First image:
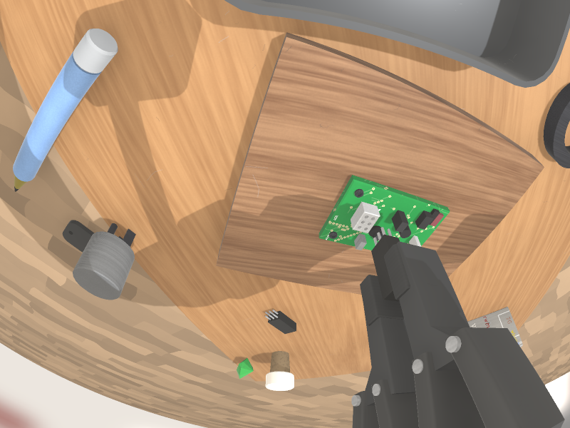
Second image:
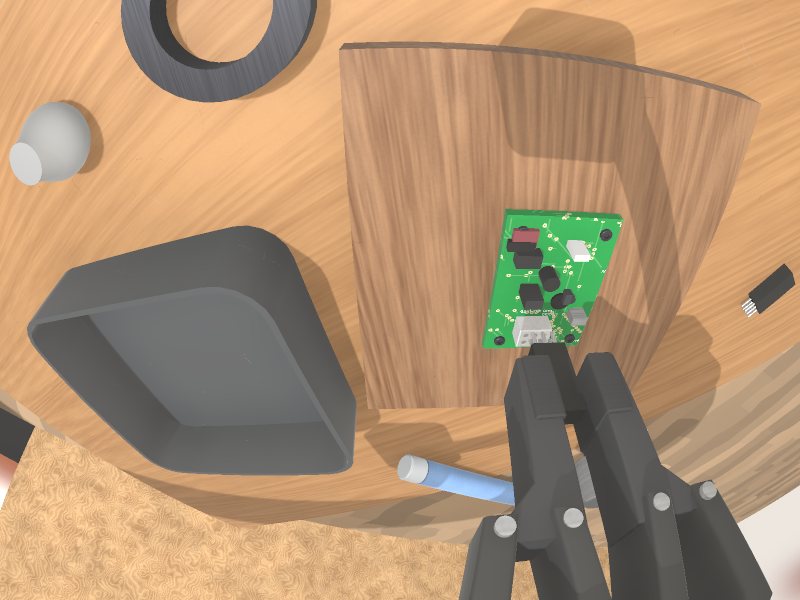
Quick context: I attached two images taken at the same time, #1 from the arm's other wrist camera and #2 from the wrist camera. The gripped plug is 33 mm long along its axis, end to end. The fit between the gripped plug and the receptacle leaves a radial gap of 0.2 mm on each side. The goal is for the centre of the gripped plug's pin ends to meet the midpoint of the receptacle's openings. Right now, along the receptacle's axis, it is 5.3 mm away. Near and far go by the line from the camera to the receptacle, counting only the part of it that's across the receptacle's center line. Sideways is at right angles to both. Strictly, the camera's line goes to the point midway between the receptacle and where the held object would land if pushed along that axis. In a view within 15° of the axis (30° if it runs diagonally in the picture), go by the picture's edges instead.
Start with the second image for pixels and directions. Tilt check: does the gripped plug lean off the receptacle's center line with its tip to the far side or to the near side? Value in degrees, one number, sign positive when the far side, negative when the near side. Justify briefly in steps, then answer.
Tip at (541, 336)
10 mm back along its center line: (547, 358)
If it were straight, that would be at (548, 359)
The difference has a component of 0.2 px to the near side
At about 1.82 px/mm, that's 0.2 / 1.82 = 0.1 mm
Its tail end leans asin(0.1 / 10) = 1° that way, so its tip points to the far side
=> 1
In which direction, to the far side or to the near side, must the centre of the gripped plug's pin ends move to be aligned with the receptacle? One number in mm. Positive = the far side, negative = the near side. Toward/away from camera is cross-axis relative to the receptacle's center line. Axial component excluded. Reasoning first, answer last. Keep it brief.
The second image: tip at (541, 336), receptacle at (534, 339)
The first image: tip at (381, 234), receptacle at (366, 223)
Let g be the gap along the axis, d the offset away from the second image's camera, and s the offset to the right in the second image
s ≈ 2.6 mm
In the second image it looks -0.1 mm out along the axis: 0.77 g + 0.64 d - 0.01 s = -0.1
In the first image it looks 5.6 mm across the axis (right is positive): -0.97 d - 0.26 s = 5.6
Solving: g = 5.3 mm, d = -6.5 mm
=> 6.5
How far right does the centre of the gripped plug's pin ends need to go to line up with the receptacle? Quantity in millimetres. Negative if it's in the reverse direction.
-2.6
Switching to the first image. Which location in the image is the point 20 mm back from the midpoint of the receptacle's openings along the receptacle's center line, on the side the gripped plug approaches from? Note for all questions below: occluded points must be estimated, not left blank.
(374, 256)
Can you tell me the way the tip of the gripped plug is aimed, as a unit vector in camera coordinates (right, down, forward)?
[0.00, -0.65, 0.76]
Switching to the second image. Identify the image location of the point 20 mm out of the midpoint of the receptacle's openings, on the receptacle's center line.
(547, 383)
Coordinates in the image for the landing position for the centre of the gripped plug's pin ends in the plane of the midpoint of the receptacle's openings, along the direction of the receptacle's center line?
(537, 325)
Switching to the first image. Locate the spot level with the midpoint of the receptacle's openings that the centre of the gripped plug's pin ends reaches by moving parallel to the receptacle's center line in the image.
(379, 226)
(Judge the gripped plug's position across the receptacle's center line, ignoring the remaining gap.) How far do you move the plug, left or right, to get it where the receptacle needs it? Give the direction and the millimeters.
5.5 mm left
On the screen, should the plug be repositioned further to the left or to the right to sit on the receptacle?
It should be repositioned further to the left.
